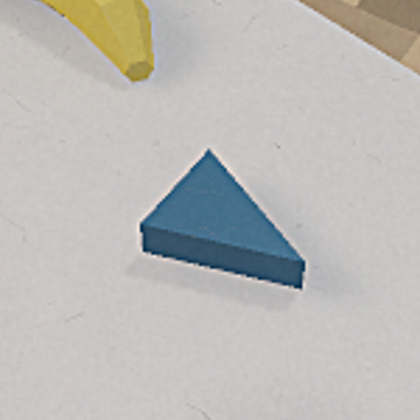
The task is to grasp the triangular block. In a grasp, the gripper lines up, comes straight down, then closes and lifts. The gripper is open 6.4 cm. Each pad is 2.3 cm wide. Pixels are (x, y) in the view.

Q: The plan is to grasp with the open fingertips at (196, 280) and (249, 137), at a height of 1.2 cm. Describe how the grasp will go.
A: It's held firmly, and lifts cleanly.
